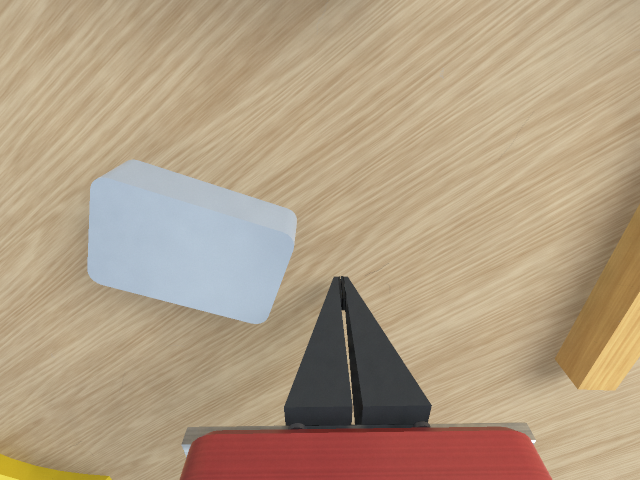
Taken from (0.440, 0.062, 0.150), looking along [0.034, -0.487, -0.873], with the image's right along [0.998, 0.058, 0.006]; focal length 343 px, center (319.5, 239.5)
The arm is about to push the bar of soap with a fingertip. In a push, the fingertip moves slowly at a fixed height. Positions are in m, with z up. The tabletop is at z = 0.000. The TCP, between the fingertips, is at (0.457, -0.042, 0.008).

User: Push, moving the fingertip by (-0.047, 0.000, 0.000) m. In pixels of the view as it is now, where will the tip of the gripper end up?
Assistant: (248, 278)

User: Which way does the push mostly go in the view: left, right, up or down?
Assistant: left

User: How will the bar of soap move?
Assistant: It slides, and turns clockwise by about 10° (seen from above).

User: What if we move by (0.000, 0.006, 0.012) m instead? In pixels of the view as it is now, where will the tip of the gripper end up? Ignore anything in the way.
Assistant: (342, 287)

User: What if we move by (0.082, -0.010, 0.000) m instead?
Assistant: (490, 303)

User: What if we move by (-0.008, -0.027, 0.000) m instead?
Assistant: (320, 321)
